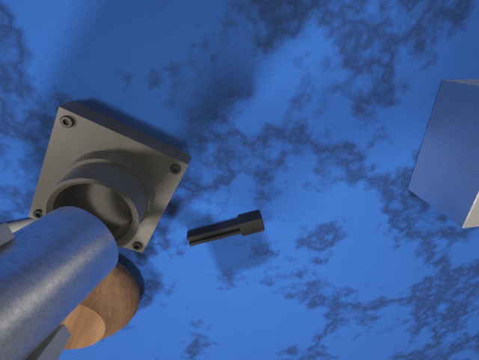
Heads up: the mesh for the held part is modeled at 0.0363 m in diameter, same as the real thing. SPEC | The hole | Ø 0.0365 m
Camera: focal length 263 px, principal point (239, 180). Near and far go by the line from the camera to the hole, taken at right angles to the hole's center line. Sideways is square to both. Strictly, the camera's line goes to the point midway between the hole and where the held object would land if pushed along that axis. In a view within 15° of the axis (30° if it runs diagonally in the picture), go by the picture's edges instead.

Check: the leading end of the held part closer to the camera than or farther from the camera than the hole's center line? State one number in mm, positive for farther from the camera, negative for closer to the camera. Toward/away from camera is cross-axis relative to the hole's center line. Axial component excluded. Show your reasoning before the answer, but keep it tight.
Leading end at (82, 242), hole at (92, 218)
Gap along the axis ≈ 14.3 mm
Pushed straight in, it lands at (94, 223)
Its miss has a component of 3.7 px farther from the camera
Scale that way ≈ 1.66 px/mm
Offset = 3.7 / 1.66 = 2.2 mm
Final answer: 2.2
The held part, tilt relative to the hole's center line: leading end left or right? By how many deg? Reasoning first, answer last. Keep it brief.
Leading end at (82, 242)
30 mm back along its center line: (15, 293)
If it were straight, that would be at (45, 300)
The difference has a component of 30.8 px left
At about 3.27 px/mm, that's 30.8 / 3.27 = 9.4 mm
Its rear end leans asin(9.4 / 30) = 18° that way, so its leading end points right
Final answer: right, 18°
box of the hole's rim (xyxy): [50, 185, 131, 247]
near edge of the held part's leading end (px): (96, 217)
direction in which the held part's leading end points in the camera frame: [0.23, -0.37, 0.90]
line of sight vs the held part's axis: 56°
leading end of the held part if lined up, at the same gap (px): (79, 237)
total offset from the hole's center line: 3.0 mm
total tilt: 20°
